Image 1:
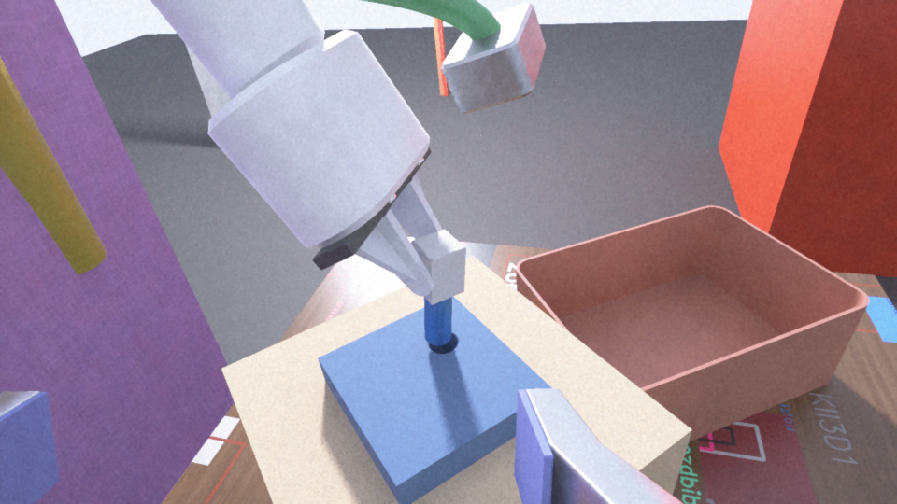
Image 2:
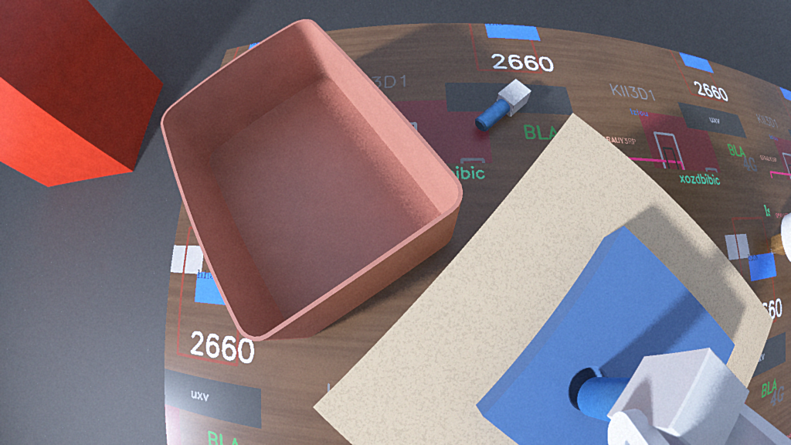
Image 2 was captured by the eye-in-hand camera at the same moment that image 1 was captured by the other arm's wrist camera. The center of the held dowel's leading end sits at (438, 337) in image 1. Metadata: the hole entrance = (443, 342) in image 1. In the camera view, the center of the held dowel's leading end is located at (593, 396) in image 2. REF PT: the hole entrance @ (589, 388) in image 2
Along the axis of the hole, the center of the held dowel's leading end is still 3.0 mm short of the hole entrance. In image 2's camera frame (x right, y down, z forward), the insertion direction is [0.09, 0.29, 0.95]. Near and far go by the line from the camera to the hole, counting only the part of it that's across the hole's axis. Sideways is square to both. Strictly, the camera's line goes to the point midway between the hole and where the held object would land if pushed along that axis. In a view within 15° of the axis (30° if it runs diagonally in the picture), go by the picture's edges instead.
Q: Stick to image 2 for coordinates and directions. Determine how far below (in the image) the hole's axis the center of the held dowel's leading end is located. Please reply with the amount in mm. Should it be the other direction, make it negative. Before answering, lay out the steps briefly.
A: Tip at (593, 396), hole at (589, 388)
Gap along the axis ≈ 3.0 mm
Pushed straight in, it lands at (589, 395)
Its miss has a component of 5.9 px down in the image
Scale that way ≈ 2.84 px/mm
Offset = 5.9 / 2.84 = 2.1 mm
Answer: 2.1
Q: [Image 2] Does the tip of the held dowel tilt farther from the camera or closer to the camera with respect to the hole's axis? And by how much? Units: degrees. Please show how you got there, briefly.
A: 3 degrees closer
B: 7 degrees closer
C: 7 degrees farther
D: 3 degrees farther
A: If it were straight, the held dowel would be seen about 30° from end-on
It's seen about 27° from end-on
Its rear end leans 30 - 27 = 3° closer to the camera, so its tip points farther from the camera
Answer: D
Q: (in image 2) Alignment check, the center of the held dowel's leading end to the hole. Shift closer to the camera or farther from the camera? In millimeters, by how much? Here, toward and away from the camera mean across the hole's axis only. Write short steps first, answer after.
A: Image 2: tip at (593, 396), hole at (589, 388)
Image 1: tip at (438, 337), hole at (443, 342)
Let g be the gap along the axis, d the offset away from image 2's camera, and s the offset downward in image 2
s ≈ 2.1 mm
In image 2 it looks 2.6 mm out along the axis: 0.48 g + 0.88 d - 0.01 s = 2.6
In image 1 it looks 2.5 mm out along the axis: 0.71 g - 0.49 d + 0.5 s = 2.5
Solving: g = 3.0 mm, d = 1.4 mm
Answer: closer, 1.4 mm
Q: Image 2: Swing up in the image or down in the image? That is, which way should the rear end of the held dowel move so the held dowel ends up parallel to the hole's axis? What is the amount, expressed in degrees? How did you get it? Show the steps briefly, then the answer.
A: Tip at (593, 396)
50 mm back along its center line: (685, 407)
If it were straight, that would be at (686, 427)
The difference has a component of 19.5 px up in the image
At about 4.56 px/mm, that's 19.5 / 4.56 = 4.3 mm
Its rear end leans asin(4.3 / 50) = 5° that way, so its tip points down in the image
Answer: down, 5 degrees
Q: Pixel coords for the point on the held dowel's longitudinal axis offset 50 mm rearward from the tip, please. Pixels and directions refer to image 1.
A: (438, 261)
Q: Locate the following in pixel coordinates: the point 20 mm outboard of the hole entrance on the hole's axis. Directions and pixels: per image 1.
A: (439, 313)
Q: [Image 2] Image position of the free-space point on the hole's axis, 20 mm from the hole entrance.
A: (616, 397)
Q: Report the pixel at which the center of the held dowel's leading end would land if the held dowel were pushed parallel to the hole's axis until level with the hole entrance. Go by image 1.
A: (438, 342)
